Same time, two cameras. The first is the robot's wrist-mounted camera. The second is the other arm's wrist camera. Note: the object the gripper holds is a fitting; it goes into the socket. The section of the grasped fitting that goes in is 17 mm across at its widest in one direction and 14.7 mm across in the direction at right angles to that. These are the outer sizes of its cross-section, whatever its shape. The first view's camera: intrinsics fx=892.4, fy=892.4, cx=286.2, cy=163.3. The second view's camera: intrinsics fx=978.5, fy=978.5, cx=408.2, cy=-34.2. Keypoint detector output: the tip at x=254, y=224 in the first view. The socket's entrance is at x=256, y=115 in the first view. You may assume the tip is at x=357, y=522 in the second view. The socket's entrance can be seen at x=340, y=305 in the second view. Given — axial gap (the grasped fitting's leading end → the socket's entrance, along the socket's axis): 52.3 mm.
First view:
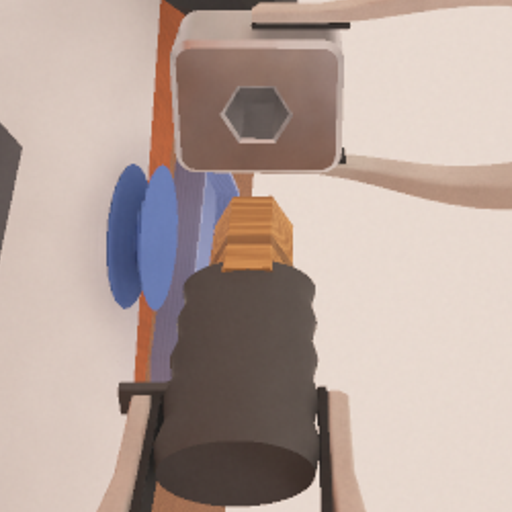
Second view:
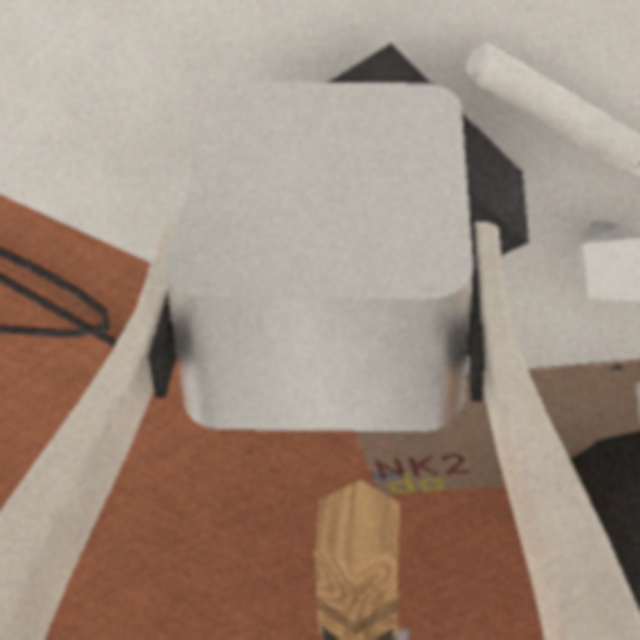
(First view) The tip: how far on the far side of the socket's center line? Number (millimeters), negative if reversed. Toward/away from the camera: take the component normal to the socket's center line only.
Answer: +2.0
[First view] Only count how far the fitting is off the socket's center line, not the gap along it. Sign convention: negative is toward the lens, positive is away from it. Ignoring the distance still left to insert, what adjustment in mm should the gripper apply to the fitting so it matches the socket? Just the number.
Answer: -2.0
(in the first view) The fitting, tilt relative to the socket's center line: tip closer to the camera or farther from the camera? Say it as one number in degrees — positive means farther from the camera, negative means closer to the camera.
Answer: 0
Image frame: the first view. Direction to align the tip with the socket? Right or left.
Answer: left
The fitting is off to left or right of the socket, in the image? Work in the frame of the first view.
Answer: Right
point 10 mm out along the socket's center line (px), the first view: x=255, y=131
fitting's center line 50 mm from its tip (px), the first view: x=242, y=380
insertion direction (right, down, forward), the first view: [0.01, -0.46, 0.89]
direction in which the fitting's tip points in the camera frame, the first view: [0.01, -0.46, 0.89]
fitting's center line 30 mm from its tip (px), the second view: x=359, y=617
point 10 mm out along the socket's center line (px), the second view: x=341, y=350
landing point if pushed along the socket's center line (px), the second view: x=354, y=312
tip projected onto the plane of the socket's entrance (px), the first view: x=261, y=122
